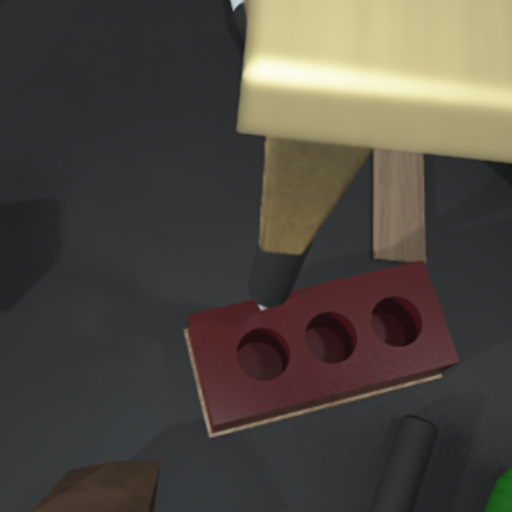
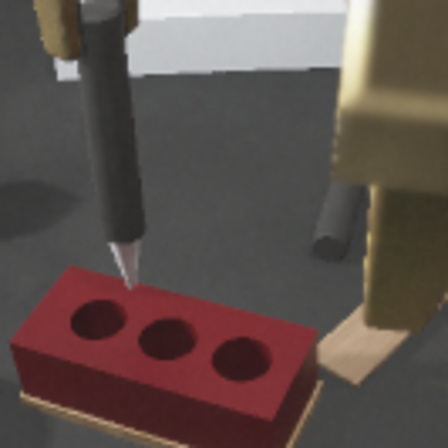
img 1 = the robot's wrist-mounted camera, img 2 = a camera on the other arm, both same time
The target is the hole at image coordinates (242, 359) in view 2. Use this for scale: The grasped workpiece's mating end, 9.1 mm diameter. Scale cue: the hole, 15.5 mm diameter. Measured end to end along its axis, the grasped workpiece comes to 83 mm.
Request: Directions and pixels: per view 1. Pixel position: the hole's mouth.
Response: (396, 321)
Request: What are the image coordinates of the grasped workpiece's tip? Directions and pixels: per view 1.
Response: (262, 307)
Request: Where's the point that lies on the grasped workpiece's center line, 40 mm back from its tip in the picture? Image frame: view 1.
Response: (278, 261)
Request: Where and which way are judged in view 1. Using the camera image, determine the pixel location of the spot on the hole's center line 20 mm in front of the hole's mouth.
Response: (415, 302)
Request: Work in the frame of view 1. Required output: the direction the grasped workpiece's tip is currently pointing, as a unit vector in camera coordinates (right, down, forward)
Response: [-0.07, 0.37, 0.93]
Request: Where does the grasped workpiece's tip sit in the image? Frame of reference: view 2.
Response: (131, 287)
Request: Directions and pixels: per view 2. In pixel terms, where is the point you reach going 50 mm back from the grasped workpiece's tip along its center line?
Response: (110, 129)
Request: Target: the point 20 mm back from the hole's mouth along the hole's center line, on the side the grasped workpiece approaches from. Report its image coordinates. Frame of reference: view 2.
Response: (238, 300)
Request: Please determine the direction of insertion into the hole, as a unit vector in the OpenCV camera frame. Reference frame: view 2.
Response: [-0.03, 0.72, 0.69]
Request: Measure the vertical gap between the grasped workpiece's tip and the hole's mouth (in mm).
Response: 1.2 mm
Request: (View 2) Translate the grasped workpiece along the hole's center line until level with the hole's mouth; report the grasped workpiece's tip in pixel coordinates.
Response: (132, 290)
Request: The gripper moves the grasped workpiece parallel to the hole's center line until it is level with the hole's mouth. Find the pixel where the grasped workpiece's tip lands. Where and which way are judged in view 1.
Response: (262, 308)
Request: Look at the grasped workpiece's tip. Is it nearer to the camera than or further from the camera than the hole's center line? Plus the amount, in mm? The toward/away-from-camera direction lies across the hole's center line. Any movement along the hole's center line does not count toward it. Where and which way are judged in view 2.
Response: further, 30.3 mm
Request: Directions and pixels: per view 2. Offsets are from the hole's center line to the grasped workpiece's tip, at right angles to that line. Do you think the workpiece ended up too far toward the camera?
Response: No
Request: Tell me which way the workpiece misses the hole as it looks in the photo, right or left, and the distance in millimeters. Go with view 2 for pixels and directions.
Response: Left, 26.1 millimeters
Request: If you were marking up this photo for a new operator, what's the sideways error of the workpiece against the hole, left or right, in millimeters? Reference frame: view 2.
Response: Left, 26.1 mm
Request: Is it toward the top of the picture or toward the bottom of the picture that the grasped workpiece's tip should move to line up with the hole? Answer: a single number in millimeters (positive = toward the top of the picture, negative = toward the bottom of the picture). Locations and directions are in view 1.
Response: -3.1
